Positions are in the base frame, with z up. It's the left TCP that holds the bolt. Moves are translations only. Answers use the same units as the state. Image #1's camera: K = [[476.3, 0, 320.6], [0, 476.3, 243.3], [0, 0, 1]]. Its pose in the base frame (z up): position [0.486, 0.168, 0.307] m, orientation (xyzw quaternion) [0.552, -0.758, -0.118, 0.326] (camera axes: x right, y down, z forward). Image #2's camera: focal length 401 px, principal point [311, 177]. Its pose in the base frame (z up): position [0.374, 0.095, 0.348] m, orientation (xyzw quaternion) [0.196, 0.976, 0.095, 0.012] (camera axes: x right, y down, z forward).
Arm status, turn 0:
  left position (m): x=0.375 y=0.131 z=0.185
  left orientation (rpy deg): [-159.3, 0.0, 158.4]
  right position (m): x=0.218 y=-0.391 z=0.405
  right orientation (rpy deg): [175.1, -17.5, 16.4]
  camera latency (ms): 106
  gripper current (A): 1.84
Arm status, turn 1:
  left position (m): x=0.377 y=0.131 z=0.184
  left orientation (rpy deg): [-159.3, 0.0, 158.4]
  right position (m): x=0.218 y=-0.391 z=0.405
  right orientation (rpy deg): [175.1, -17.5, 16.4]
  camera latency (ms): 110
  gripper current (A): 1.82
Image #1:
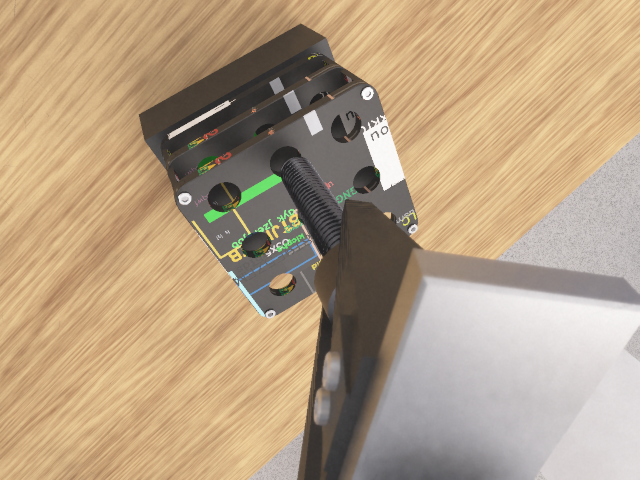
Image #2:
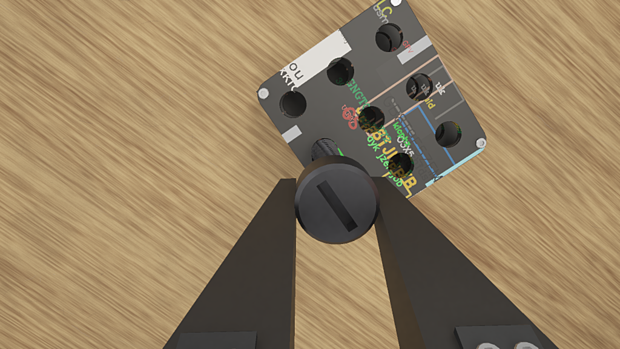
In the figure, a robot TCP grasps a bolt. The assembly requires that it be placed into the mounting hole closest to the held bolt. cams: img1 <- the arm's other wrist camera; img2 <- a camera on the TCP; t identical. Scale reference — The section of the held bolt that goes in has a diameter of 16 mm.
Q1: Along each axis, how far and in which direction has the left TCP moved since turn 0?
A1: x=0.002 y=0.000 z=-0.001
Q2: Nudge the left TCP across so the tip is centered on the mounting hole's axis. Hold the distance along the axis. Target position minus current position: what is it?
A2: x=0.000 y=0.001 z=0.000
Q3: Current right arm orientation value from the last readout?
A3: [175.1, -17.5, 16.4]
